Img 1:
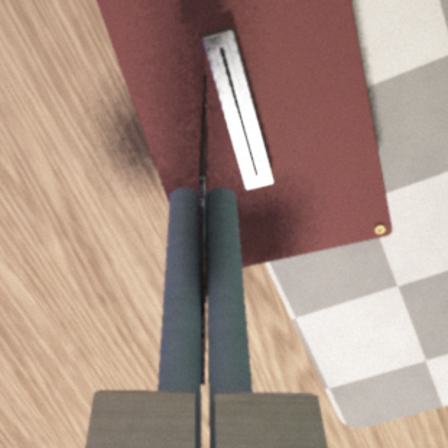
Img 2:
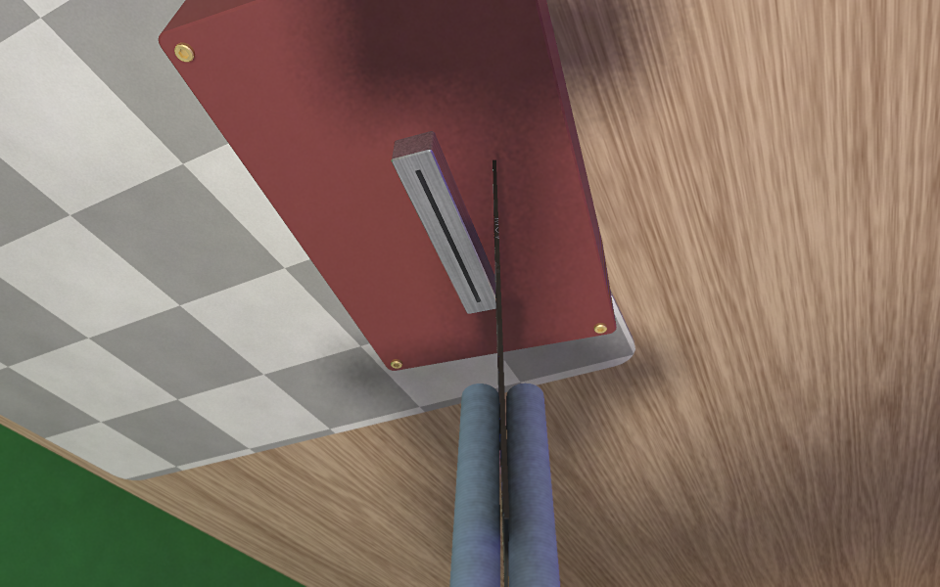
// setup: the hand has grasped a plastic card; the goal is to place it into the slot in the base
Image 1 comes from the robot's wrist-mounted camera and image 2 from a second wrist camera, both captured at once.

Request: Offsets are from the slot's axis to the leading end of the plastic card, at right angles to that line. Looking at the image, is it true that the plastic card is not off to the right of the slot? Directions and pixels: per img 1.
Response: Yes
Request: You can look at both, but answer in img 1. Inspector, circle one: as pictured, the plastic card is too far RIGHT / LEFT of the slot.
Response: Left
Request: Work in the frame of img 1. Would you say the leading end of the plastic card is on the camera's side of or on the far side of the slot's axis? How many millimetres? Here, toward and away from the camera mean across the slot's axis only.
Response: far side, 7.7 mm
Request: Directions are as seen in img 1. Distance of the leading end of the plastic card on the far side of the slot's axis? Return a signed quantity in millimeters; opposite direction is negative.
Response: 7.7
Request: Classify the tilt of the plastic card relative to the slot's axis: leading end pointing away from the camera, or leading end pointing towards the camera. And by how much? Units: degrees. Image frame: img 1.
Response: away, 5°
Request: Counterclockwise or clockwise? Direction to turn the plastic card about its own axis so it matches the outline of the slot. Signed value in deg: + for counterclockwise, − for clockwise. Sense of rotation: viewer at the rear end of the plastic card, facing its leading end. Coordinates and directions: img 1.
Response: 15
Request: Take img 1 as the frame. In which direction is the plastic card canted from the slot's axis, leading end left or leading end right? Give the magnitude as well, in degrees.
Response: right, 1°
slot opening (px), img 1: (240, 115)
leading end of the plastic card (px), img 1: (205, 145)
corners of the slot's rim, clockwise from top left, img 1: (219, 50), (223, 49), (258, 174), (254, 175)
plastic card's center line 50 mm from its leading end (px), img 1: (204, 207)
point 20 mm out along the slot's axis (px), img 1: (244, 137)
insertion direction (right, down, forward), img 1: [0.04, -0.38, 0.93]
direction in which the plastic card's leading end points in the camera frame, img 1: [0.06, -0.30, 0.95]
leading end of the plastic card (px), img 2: (495, 235)
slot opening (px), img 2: (451, 242)
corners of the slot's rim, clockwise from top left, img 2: (416, 173), (421, 171), (480, 300), (476, 300)
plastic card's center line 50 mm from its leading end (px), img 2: (501, 398)
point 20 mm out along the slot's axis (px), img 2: (448, 293)
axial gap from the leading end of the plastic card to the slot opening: 7.0 mm
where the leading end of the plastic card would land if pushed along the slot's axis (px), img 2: (495, 218)
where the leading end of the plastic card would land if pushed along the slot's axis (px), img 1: (205, 137)
